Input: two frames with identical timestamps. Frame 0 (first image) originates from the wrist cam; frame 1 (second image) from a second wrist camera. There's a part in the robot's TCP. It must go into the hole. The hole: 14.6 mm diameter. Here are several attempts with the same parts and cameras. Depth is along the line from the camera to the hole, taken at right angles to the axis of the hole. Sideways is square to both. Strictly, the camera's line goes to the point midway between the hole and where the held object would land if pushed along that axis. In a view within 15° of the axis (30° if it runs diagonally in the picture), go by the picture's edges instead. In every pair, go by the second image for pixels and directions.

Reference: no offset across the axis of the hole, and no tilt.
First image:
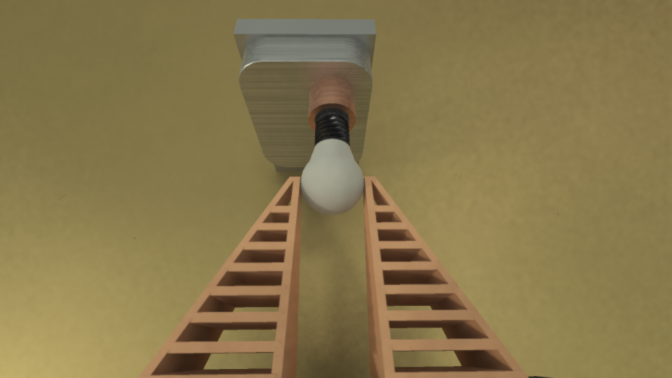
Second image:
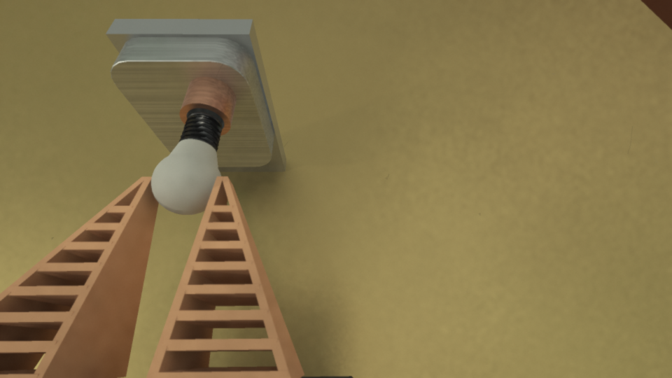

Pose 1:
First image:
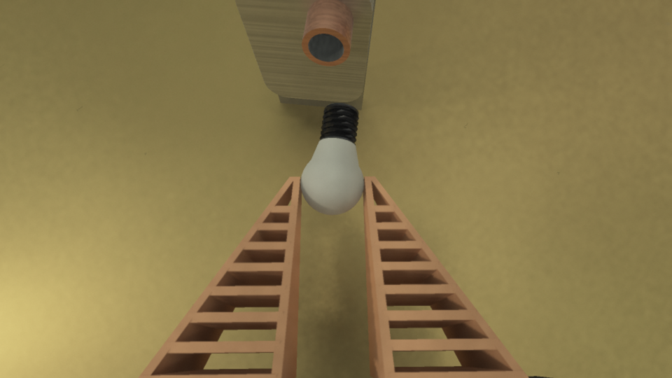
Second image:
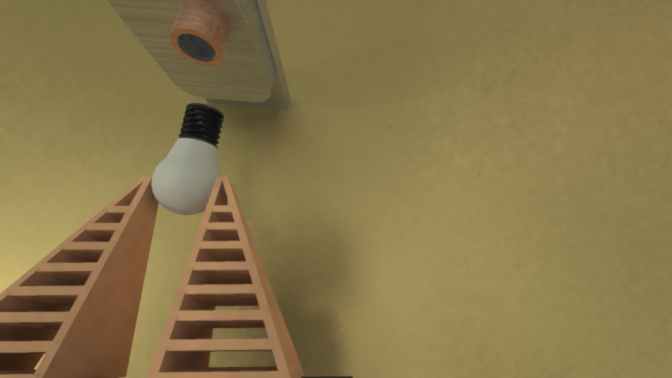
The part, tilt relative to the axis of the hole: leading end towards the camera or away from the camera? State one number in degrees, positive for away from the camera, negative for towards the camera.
-5.4

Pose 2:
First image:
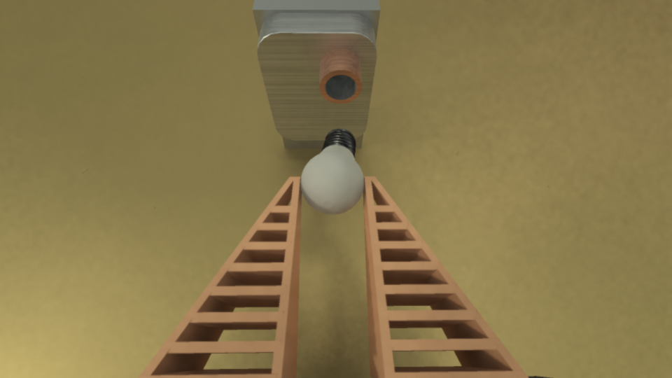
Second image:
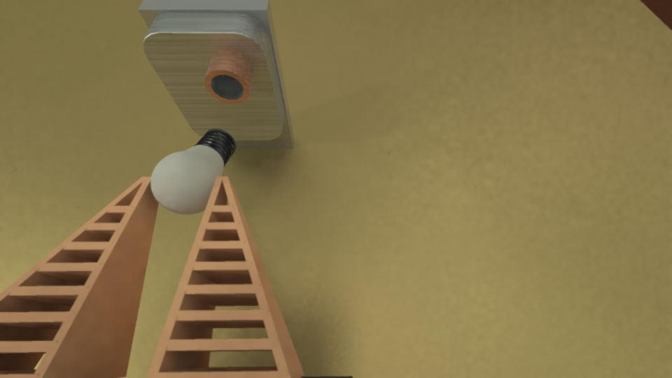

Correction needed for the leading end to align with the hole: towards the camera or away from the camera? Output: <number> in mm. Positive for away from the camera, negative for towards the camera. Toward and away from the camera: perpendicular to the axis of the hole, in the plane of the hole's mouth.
-6

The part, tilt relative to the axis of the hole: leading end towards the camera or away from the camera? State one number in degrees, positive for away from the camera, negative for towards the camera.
15.4

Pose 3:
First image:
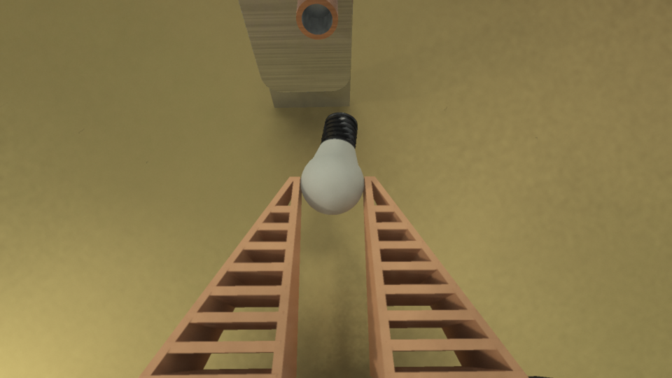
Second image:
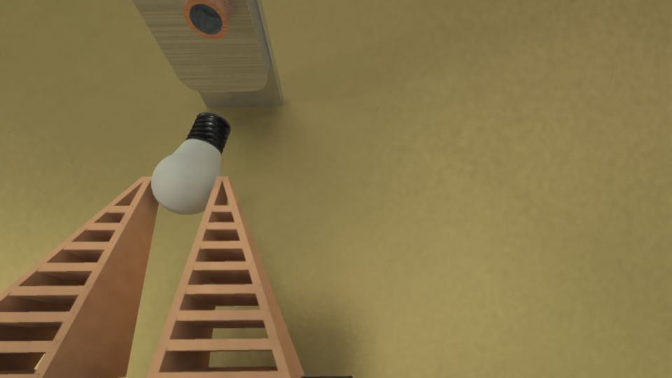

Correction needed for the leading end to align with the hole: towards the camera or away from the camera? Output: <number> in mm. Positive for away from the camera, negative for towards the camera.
-3

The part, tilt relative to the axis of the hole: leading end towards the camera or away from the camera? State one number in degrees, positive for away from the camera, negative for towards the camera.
-4.2

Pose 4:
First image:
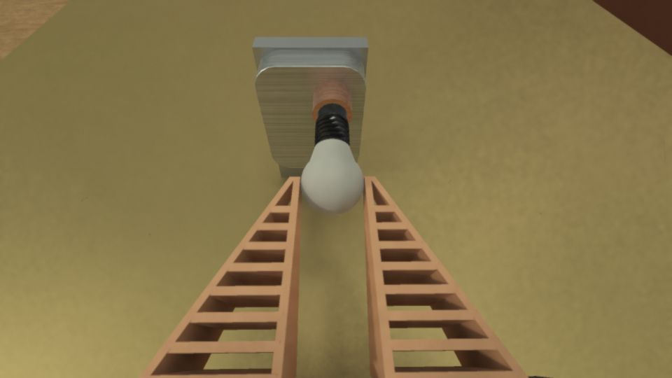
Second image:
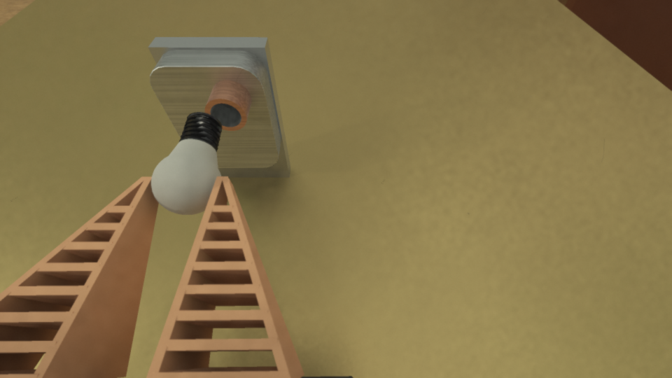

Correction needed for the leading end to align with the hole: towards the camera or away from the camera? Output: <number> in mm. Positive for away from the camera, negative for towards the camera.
11

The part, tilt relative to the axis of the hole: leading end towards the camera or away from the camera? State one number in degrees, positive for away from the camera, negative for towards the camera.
-6.2
